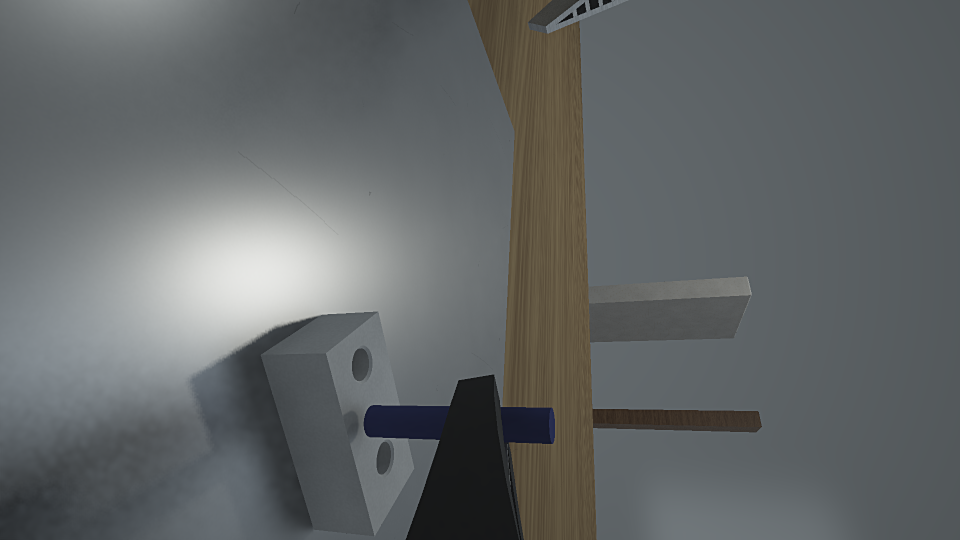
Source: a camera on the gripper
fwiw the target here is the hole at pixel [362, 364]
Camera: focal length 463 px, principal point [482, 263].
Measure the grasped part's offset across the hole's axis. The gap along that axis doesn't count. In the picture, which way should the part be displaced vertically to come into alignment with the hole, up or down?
Up

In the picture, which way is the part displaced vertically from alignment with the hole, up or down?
Down
